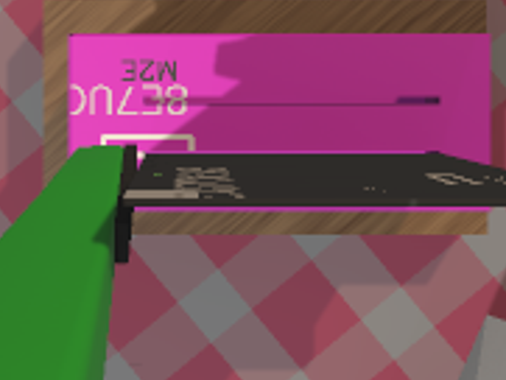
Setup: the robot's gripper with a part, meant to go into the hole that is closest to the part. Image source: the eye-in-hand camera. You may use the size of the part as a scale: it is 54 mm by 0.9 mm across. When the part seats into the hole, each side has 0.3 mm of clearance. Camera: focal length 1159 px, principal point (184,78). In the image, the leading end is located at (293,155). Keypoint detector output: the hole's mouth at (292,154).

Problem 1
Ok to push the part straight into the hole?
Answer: Yes. It's lined up and straight, so guide it straight in.
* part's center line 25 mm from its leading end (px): (308,164)
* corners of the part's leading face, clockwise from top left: (152,153), (433,153), (433,158), (152,158)
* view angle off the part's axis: 7 degrees
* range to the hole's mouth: 21.4 cm
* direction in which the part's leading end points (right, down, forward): [-0.01, 0.01, 1.00]
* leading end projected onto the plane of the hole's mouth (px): (292,155)
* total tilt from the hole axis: 0 degrees
